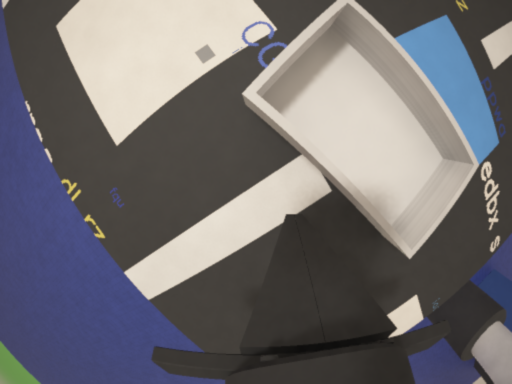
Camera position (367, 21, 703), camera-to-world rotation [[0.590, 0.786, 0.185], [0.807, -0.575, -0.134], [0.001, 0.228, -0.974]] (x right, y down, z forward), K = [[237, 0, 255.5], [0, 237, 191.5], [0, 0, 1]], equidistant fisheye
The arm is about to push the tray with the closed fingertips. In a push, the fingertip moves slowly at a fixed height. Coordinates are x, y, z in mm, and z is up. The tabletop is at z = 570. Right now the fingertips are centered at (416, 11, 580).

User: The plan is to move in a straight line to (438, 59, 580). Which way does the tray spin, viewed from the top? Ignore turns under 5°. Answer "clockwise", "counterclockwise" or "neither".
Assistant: counterclockwise

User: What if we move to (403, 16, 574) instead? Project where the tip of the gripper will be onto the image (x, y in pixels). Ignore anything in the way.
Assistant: (287, 194)

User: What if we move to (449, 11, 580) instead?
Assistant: (321, 261)
